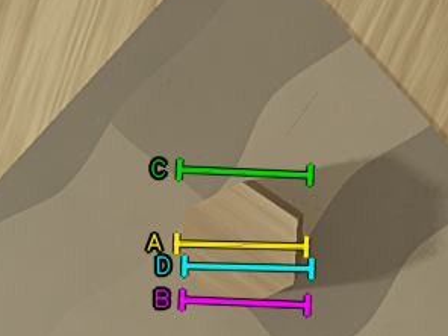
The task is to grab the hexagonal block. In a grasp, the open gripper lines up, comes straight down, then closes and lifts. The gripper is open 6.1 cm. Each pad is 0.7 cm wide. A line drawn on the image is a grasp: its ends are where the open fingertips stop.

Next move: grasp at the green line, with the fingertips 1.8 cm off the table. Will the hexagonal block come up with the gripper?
No
